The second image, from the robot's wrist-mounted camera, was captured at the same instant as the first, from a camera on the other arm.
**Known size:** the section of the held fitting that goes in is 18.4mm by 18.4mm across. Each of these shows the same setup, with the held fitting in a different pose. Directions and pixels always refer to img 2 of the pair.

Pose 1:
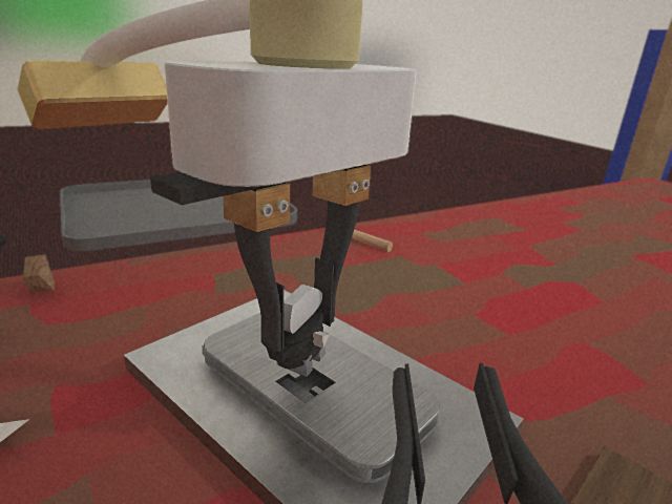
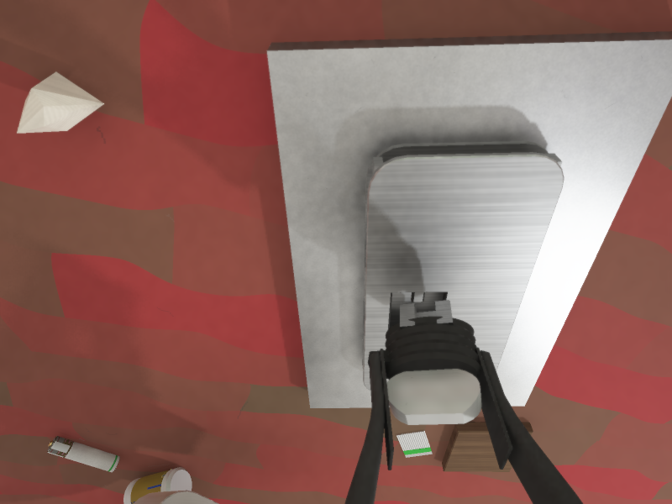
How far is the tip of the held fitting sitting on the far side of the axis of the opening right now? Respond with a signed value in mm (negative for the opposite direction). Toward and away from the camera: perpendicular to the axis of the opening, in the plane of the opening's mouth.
-5.3

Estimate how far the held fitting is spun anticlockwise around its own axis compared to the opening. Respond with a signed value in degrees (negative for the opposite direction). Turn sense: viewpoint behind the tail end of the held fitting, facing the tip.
13
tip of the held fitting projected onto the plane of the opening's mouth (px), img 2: (423, 301)
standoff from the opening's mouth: 8.9 mm

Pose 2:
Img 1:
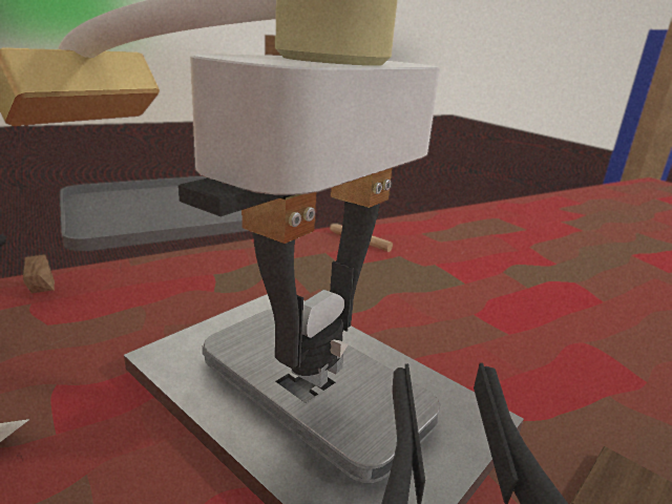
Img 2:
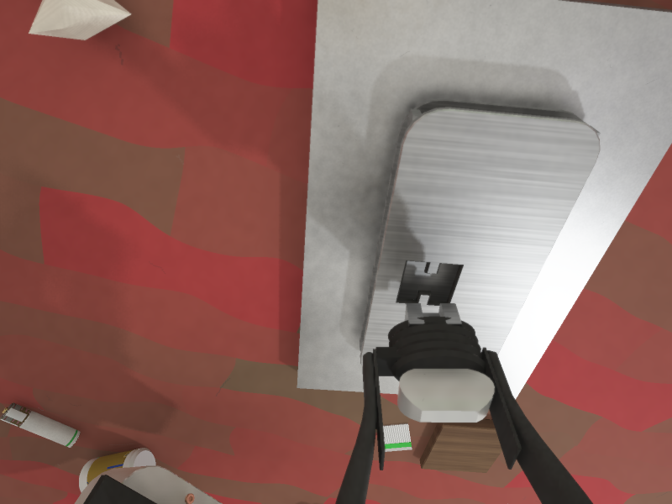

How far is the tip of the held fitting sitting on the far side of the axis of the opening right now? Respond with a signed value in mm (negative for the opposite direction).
7.3

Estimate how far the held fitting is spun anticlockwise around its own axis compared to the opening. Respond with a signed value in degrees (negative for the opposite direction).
7
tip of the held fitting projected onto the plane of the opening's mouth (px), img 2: (423, 299)
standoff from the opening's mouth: 11.6 mm
